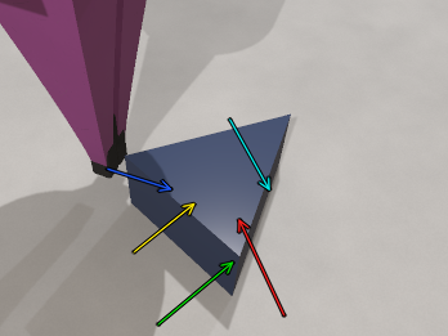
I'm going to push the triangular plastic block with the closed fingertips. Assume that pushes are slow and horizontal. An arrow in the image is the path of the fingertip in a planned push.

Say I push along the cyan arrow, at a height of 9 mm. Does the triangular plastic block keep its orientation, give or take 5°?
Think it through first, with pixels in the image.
The push goes from [229, 119] to [269, 189].
In the image, it goes mostly down.
The center of mass is at [217, 194]. Projected to the push's height, it's at [216, 204].
The push's line passes right of the center of mass.
Pushing down, right of the center of mass, turns it clockwise.
Answer: No.
